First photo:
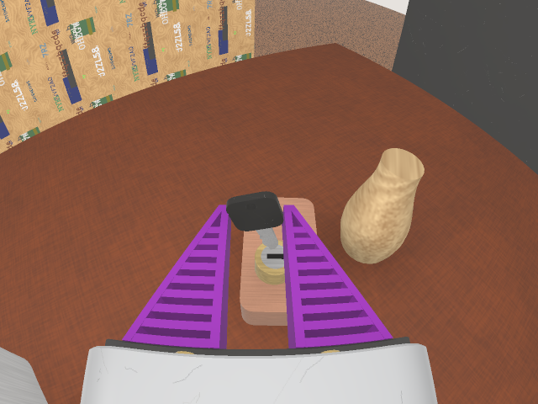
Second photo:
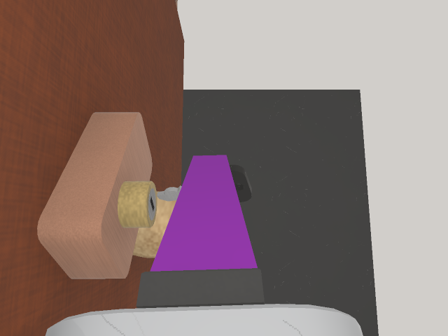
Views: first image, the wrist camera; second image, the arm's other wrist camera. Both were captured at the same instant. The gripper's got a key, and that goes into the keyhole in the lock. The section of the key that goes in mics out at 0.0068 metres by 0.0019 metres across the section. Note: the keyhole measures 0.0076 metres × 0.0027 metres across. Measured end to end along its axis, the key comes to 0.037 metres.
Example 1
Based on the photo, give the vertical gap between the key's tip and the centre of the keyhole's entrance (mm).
2.2 mm

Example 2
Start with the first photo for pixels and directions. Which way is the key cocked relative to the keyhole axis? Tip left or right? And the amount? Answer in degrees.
Right, 15.4 degrees

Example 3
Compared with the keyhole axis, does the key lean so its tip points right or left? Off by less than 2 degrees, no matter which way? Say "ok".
Right

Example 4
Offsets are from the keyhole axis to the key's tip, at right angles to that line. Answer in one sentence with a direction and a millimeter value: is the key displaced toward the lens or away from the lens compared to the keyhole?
It is displaced 3.2 mm away from the lens.

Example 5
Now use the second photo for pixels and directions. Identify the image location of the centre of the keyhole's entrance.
(152, 204)

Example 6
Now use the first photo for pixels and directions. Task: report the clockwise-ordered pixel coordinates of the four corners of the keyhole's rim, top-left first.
(266, 253), (283, 253), (283, 259), (266, 258)

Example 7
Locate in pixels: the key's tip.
(272, 247)

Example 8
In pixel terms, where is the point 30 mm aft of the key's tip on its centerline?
(253, 209)

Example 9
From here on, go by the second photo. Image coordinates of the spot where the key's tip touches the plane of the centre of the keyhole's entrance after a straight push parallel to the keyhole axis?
(152, 195)

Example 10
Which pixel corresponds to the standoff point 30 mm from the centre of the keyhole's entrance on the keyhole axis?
(226, 204)

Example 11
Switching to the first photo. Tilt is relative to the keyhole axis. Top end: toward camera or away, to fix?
away

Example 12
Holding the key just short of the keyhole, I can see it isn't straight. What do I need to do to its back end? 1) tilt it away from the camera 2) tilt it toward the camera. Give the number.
1

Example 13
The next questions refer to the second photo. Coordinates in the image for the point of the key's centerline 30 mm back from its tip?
(229, 185)

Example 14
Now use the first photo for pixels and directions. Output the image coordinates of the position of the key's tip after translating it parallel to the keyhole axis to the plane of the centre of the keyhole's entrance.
(272, 249)

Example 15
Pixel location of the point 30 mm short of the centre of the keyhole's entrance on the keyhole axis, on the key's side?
(279, 215)

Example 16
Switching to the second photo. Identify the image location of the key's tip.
(158, 195)

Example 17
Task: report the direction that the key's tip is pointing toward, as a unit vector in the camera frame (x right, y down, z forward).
[-0.96, 0.15, 0.23]

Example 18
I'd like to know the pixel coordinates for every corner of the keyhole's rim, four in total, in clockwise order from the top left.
(151, 195), (154, 207), (153, 212), (149, 201)

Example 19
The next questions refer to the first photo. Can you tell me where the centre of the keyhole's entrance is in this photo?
(275, 256)
